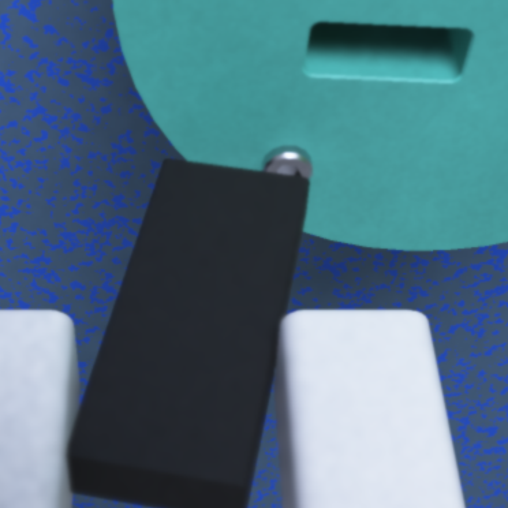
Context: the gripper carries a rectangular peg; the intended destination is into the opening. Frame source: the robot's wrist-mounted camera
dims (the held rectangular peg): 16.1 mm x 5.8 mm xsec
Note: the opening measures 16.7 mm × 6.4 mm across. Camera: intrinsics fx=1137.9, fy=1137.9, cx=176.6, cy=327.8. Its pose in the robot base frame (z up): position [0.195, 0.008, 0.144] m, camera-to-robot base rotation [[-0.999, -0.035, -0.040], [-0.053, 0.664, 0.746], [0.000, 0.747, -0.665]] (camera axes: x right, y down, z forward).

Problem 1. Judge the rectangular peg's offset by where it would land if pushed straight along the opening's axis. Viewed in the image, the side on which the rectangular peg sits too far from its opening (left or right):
Left
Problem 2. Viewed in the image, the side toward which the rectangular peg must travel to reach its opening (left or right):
Right
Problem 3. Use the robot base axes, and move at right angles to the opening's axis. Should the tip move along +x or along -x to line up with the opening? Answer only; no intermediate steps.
-x
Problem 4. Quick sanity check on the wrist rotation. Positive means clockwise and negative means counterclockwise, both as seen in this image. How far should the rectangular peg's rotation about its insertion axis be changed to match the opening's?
3°
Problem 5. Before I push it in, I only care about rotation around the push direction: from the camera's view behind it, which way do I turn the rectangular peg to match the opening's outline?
Clockwise
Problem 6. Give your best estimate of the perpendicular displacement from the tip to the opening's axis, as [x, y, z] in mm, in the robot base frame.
[-14.8, -14.2, 0.0]
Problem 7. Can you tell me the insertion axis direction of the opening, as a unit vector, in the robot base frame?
[0.00, 0.00, -1.00]
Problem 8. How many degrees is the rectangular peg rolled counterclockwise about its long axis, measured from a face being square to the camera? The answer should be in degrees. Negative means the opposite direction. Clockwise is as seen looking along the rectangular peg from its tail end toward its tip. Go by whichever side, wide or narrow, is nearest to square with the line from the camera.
9
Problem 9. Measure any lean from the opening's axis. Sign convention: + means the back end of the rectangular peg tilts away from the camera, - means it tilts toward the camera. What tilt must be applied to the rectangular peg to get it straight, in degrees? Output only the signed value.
+2
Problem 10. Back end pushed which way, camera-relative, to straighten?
Away from the camera.
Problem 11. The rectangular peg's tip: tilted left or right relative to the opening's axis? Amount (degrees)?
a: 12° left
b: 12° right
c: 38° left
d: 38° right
b
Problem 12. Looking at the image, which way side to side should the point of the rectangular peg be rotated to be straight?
Left
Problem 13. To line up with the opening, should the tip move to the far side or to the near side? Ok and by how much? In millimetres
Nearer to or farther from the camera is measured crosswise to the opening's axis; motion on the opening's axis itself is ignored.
near side, 10.4 mm
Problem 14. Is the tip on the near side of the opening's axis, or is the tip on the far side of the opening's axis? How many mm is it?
far side, 10.4 mm
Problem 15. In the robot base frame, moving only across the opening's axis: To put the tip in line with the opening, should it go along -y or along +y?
-y
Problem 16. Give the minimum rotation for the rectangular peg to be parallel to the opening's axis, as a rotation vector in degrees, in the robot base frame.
[0, -12, 0]
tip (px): [234, 187]
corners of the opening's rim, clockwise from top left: [311, 22], [474, 30], [459, 81], [303, 74]
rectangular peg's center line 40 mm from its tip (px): [154, 487]
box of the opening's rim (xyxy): [303, 22, 474, 81]
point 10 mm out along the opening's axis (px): [399, 112]
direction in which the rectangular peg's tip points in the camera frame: [0.21, -0.73, 0.65]
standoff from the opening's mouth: 5.8 mm
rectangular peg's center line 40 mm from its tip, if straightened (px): [250, 497]
